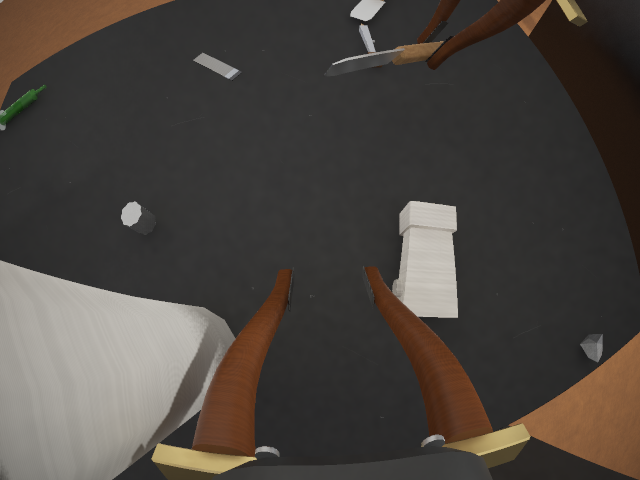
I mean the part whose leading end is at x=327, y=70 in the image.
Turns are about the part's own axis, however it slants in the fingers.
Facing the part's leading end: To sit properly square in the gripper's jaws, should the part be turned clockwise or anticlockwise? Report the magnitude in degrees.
9 degrees anticlockwise
